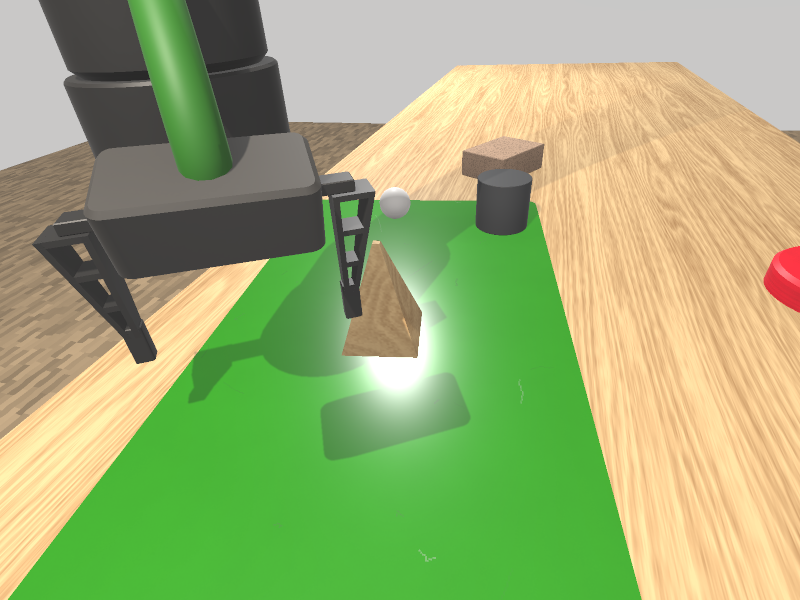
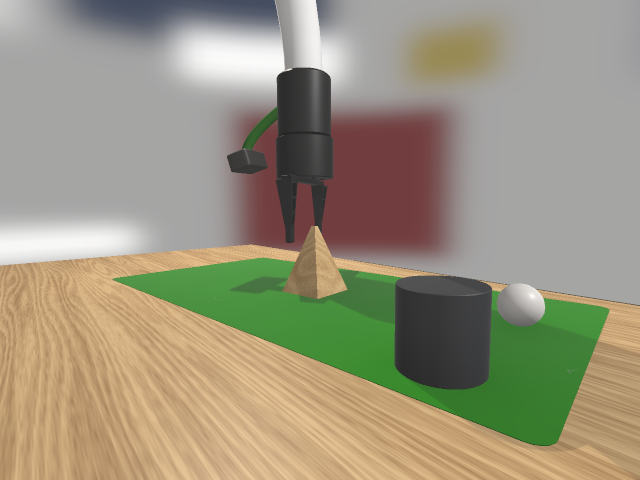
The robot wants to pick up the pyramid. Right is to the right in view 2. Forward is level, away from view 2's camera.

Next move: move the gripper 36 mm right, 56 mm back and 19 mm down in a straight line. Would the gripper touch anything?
Yes
